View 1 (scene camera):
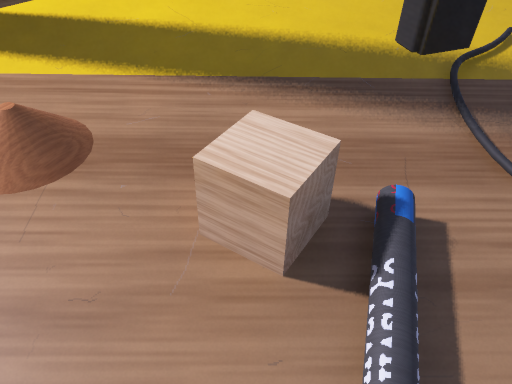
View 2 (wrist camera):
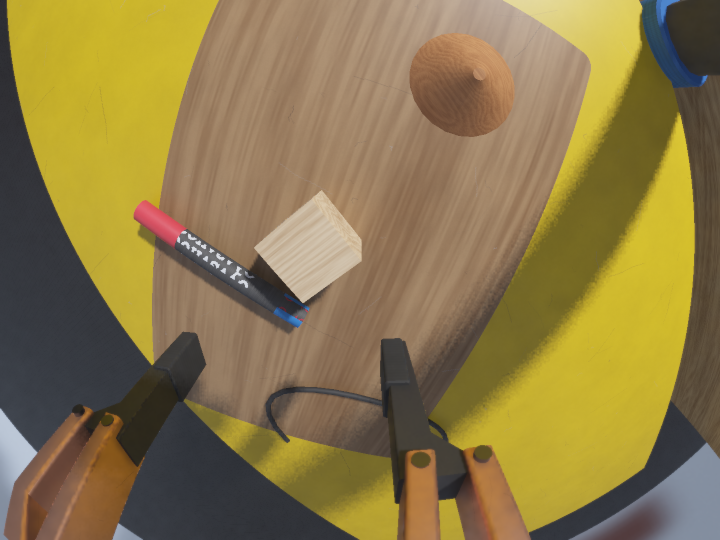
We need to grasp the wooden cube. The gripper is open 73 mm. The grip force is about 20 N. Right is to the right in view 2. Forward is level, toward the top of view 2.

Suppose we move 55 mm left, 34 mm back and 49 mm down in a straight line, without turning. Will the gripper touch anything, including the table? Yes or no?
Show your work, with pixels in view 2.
Path of the gripper's tip: (285, 354) to (222, 346)
Height above the table: 93 mm to 44 mm
Nothing is in the way.
Answer: No
